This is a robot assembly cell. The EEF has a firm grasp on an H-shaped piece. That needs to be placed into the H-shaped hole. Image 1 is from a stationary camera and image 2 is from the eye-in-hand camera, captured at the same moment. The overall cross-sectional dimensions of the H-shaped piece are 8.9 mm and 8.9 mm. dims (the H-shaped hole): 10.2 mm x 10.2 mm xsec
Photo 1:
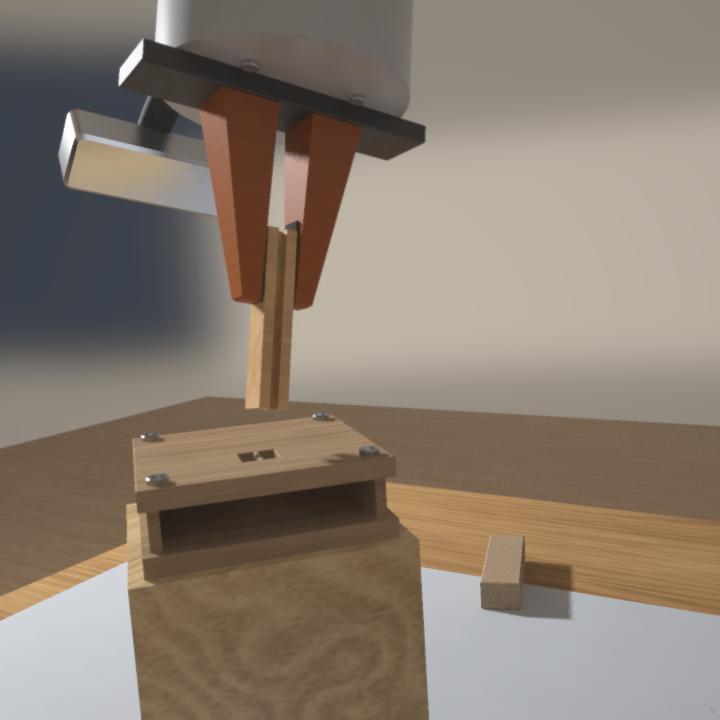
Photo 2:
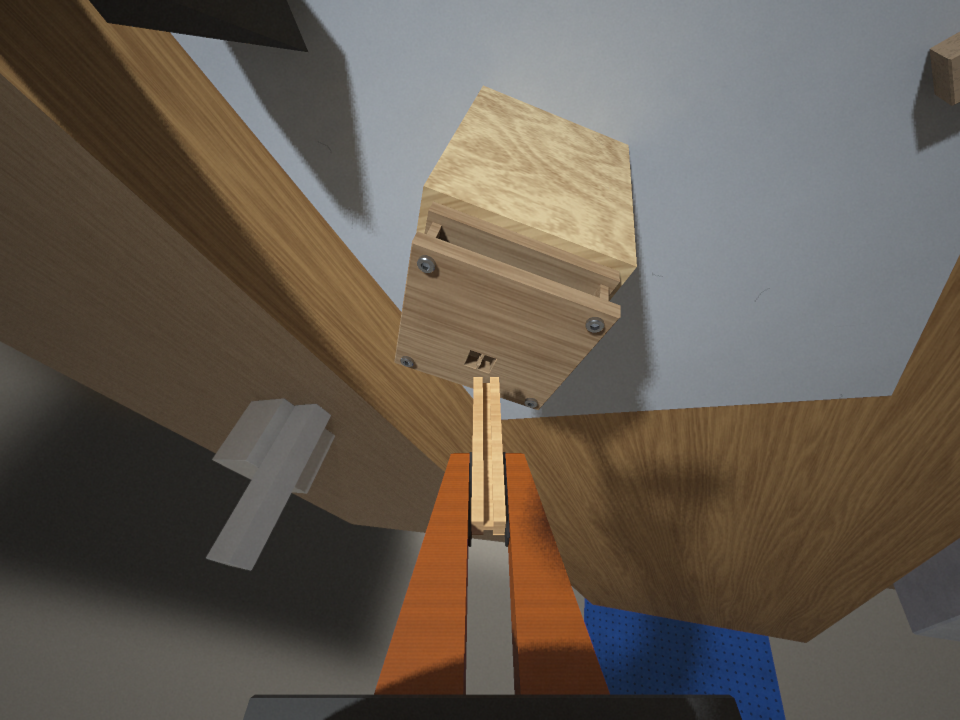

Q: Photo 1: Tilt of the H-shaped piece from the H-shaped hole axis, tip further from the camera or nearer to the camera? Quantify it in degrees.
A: Nearer, 12°
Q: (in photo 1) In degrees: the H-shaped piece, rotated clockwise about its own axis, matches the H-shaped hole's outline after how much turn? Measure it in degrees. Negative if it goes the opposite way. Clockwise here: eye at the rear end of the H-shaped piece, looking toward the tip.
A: 16
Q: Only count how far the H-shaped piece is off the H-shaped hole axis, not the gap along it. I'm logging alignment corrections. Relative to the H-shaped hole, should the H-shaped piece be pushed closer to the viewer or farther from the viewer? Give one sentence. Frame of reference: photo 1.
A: It should be pushed closer to the viewer.
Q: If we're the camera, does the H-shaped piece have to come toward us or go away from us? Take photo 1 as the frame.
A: toward us
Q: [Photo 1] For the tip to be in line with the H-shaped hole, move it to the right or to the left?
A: Left
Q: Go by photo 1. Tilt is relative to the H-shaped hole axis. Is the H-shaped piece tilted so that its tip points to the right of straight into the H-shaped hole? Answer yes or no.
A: no
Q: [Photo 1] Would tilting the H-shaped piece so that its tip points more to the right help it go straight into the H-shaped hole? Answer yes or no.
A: yes
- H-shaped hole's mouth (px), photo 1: [258, 455]
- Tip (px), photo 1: [266, 409]
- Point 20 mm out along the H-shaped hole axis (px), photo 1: [252, 383]
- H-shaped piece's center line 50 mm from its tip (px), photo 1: [275, 234]
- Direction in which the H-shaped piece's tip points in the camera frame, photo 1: [-0.04, 0.99, -0.10]
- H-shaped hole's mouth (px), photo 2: [480, 362]
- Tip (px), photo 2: [486, 385]
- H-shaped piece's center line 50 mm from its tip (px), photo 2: [488, 525]
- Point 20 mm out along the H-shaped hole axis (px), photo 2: [468, 405]
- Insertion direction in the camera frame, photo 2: [0.21, -0.78, 0.60]
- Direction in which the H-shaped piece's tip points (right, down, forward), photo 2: [0.00, -0.70, 0.71]
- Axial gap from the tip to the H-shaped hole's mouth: 11.9 mm
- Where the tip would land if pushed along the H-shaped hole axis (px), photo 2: [492, 359]
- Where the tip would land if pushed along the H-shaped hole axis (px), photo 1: [269, 450]
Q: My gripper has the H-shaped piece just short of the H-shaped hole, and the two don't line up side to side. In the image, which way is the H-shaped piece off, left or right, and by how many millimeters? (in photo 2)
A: Right, 4.3 mm
